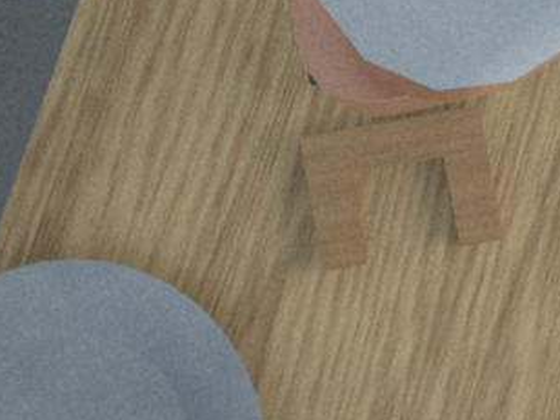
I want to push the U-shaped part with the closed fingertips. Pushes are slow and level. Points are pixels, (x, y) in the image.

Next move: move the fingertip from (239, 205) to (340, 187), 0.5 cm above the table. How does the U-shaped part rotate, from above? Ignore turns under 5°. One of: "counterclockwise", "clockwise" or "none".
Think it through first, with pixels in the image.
In the image, it goes mostly right.
The center of mass is at (399, 176).
The push's line passes through the center of mass.
Pushing right, through the center of mass, slides it with almost no turn.
Answer: none
